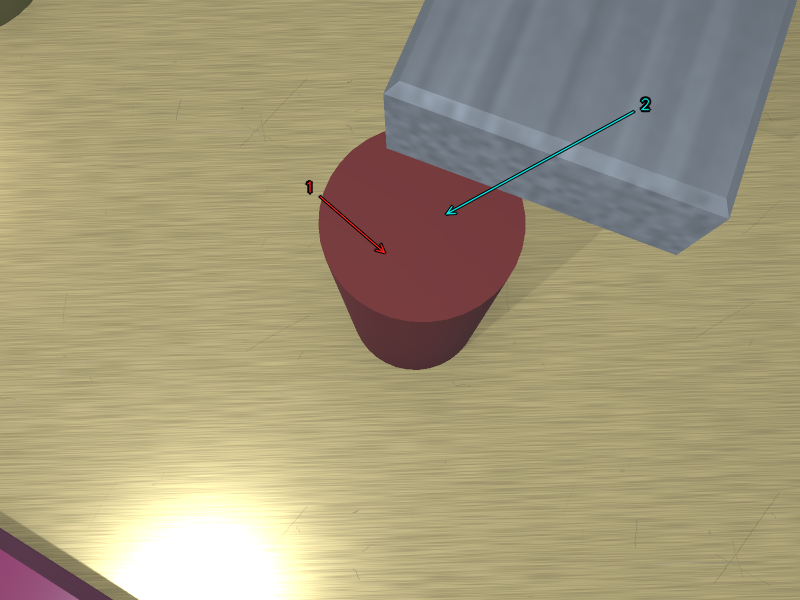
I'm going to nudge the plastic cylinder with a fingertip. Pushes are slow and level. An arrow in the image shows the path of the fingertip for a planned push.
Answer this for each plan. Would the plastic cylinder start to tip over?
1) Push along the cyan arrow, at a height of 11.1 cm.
Yes
